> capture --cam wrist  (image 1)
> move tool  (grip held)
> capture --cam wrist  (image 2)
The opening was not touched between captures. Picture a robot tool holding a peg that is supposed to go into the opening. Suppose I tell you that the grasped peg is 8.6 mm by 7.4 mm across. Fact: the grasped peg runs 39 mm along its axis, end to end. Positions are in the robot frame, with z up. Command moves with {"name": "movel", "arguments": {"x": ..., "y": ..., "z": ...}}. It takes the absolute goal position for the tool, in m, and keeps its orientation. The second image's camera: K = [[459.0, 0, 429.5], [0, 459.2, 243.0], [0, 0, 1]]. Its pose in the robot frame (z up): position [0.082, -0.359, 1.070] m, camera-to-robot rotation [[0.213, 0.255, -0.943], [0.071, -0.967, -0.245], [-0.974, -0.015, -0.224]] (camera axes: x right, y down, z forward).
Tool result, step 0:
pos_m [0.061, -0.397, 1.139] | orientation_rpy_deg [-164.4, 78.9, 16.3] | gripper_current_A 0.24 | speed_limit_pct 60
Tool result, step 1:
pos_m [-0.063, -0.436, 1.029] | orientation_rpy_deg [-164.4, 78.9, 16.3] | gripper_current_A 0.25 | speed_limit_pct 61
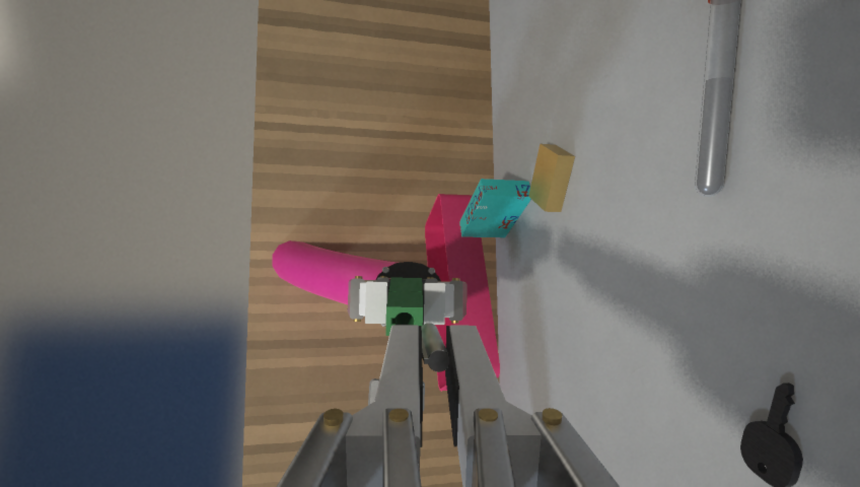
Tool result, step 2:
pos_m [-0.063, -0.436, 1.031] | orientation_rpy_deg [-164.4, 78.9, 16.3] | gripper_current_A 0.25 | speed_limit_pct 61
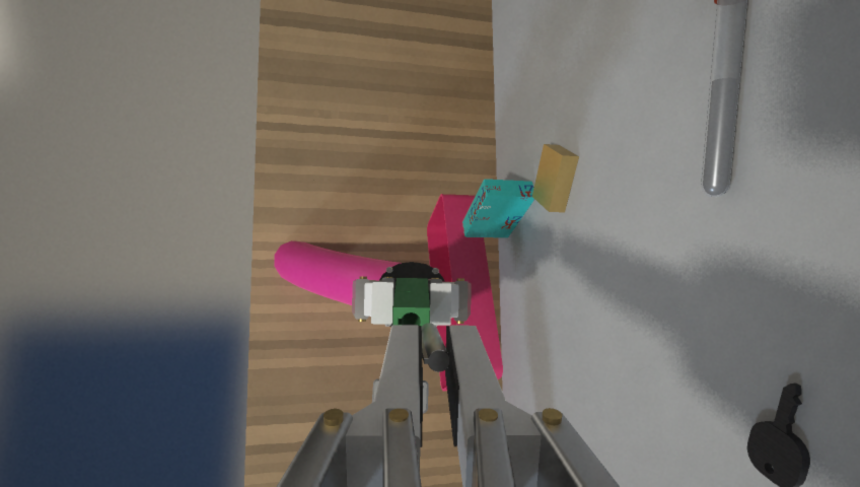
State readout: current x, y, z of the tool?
[-0.063, -0.436, 1.031]
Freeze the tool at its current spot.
{"name": "movel", "arguments": {"x": -0.063, "y": -0.436, "z": 1.031}}
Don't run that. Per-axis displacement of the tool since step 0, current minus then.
[-0.124, -0.039, -0.108]
